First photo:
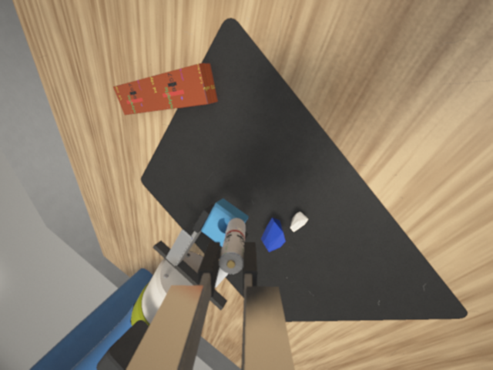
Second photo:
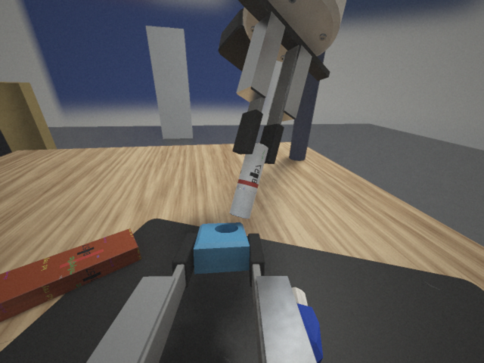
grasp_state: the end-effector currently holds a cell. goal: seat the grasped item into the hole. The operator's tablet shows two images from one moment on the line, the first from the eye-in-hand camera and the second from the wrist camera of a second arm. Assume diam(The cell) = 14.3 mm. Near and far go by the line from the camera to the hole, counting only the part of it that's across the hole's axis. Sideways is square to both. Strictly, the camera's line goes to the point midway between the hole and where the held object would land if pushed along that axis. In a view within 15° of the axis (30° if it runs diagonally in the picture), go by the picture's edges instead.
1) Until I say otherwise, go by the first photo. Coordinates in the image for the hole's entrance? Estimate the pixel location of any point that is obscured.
[225, 226]

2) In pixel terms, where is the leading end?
[236, 226]

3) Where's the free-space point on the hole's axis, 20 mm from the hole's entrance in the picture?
[213, 236]

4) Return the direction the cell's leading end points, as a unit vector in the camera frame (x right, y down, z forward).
[0.01, -0.23, 0.97]

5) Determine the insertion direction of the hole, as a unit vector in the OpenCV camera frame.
[0.34, -0.23, 0.91]

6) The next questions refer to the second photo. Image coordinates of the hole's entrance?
[226, 228]

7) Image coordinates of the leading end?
[239, 216]

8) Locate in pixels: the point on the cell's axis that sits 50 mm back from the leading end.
[258, 145]

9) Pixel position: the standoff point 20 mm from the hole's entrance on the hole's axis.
[226, 197]

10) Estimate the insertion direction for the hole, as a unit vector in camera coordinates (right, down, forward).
[0.00, 0.99, 0.15]

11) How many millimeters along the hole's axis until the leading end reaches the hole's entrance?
4.7 mm

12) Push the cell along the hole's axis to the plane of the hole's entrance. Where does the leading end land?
[239, 222]

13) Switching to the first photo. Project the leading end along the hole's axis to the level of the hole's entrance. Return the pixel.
[238, 224]

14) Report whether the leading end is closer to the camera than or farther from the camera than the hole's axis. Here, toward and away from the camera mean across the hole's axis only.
closer

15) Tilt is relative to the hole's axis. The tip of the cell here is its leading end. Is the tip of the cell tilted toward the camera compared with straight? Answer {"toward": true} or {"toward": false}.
{"toward": false}

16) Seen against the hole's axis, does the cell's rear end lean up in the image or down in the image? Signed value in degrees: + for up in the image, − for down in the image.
-14

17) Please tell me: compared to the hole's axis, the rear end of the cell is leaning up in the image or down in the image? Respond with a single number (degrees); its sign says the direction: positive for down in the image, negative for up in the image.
14
